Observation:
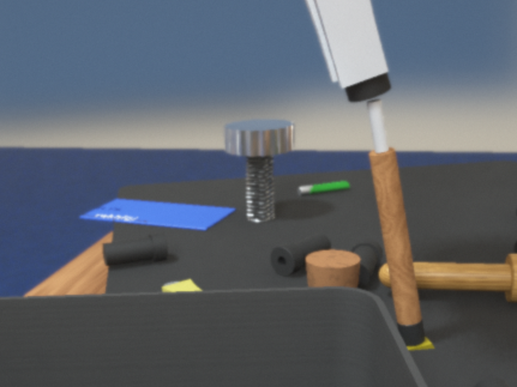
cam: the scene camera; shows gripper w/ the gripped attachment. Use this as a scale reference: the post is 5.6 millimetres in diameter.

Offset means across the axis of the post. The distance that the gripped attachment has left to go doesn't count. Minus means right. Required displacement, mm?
-1 mm

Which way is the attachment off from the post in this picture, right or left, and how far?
Left, 1 mm

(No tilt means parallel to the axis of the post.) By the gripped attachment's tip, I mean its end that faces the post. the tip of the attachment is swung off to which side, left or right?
right
